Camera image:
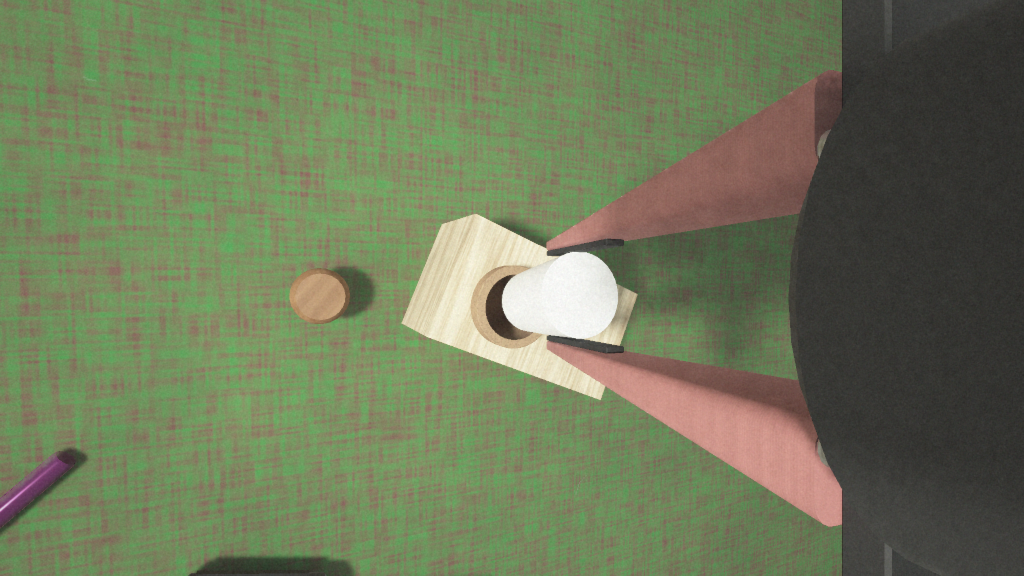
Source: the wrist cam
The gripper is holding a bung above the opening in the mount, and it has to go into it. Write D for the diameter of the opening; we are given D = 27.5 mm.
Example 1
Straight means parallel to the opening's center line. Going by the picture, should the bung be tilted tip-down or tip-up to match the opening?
tip-up
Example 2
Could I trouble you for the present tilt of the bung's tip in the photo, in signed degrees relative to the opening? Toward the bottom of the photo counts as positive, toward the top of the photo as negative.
+6°
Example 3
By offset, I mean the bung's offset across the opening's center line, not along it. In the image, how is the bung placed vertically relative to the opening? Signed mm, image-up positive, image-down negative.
+3 mm
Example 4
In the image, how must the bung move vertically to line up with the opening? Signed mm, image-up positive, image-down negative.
-3 mm
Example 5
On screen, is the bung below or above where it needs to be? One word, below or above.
above
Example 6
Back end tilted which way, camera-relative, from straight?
Toward the camera.
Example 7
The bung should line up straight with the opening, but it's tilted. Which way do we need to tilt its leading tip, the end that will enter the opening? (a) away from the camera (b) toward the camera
b
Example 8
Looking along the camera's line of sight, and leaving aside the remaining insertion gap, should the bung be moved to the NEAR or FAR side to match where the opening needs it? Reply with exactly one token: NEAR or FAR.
NEAR
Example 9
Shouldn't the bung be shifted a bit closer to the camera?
Yes
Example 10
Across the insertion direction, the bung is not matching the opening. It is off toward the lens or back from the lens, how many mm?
Back from the lens, 2 mm.
